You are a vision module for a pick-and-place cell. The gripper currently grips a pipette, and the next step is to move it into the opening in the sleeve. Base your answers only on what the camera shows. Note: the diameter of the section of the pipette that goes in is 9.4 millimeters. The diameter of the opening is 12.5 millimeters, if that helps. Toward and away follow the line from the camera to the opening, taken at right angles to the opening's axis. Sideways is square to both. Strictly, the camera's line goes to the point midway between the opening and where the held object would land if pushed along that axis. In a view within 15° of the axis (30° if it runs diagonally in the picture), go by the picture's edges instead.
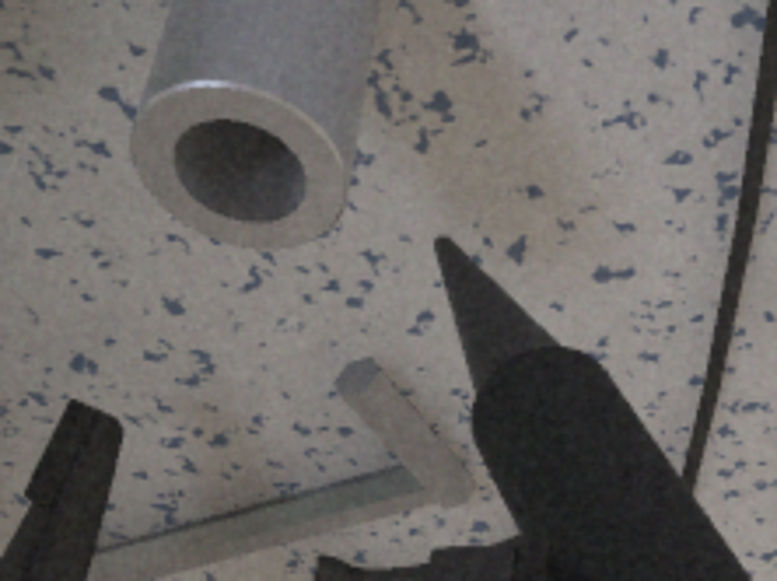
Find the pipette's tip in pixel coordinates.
x=443, y=244
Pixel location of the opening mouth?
x=240, y=173
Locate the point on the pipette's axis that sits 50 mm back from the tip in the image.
x=622, y=544
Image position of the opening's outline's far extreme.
x=236, y=220
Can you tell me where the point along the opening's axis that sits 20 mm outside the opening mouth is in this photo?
x=205, y=318
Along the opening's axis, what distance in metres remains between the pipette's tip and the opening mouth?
0.0099 m
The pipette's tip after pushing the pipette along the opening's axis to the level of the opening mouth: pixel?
x=450, y=176
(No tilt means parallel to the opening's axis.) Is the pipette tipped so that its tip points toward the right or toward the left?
Its tip points toward the left.
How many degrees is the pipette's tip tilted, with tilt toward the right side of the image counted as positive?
-14°
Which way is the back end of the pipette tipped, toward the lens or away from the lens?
Toward the lens
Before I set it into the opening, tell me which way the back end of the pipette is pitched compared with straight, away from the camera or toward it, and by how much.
Toward the camera by 22°
